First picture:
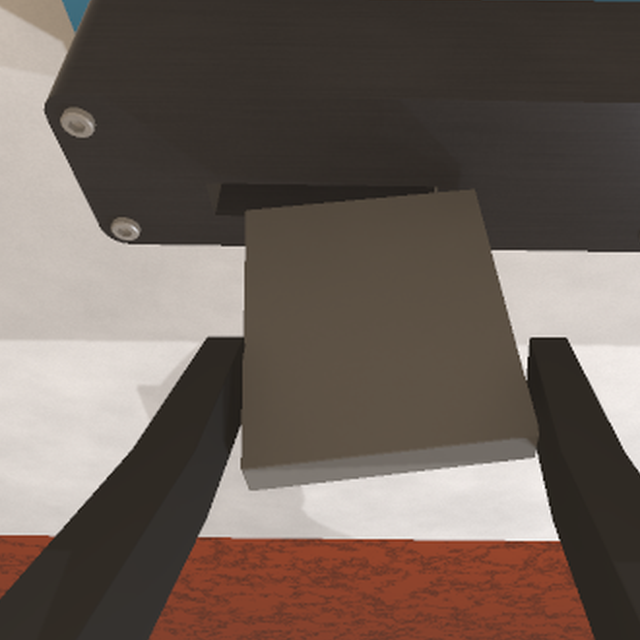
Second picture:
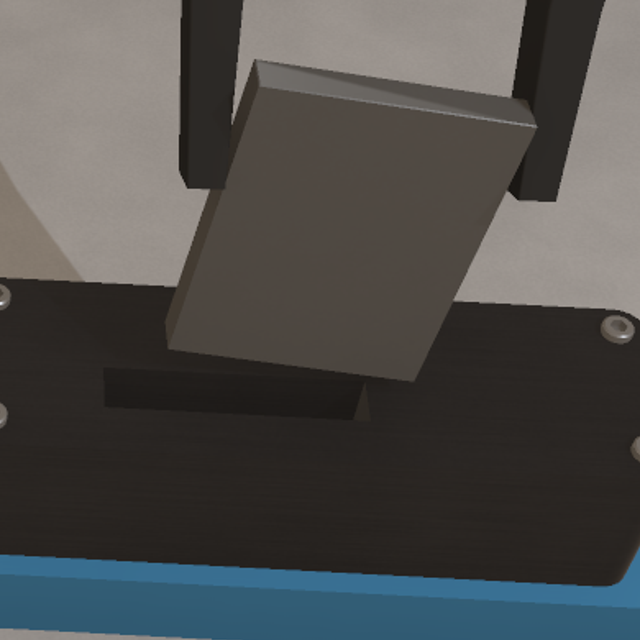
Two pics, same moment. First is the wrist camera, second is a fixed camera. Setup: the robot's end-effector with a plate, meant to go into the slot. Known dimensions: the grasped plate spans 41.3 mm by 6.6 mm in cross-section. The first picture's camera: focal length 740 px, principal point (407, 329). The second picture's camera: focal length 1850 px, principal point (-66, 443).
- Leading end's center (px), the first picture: (362, 212)
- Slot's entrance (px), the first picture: (323, 201)
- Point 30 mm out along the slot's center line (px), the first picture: (310, 330)
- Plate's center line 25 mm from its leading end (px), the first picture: (375, 317)
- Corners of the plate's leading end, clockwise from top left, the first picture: (245, 209), (474, 188), (472, 215), (252, 236)
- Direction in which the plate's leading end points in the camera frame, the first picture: [-0.12, -0.78, 0.62]
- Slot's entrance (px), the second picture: (235, 394)
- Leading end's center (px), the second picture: (289, 352)
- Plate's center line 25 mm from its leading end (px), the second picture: (337, 235)
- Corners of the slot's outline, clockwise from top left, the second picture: (103, 367), (365, 381), (370, 421), (104, 407)
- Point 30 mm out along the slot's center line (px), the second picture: (265, 263)
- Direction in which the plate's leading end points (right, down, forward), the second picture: [-0.16, 0.69, 0.71]
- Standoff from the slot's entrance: 6.4 mm
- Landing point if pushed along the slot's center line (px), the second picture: (282, 378)
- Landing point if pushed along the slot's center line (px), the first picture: (364, 187)

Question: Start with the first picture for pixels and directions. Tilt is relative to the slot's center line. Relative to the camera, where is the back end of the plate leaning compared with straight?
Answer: Toward the camera

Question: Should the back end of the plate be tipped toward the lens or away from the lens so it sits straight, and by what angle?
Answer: Away from the lens, 5.1°

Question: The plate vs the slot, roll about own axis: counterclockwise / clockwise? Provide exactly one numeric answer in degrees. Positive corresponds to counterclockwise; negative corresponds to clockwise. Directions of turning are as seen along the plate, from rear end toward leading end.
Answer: +1.3

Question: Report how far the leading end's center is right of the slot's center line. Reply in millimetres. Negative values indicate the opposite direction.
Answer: +7.5

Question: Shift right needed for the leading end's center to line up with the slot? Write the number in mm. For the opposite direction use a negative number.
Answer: -7.5

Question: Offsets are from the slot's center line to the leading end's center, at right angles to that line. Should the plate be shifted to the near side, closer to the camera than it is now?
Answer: No

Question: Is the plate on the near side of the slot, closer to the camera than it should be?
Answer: Yes

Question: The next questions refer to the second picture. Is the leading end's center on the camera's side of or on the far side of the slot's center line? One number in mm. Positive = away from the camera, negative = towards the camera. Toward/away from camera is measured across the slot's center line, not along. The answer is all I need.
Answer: +5.7

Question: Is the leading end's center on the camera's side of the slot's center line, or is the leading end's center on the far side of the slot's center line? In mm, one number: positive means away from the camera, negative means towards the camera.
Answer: +5.7
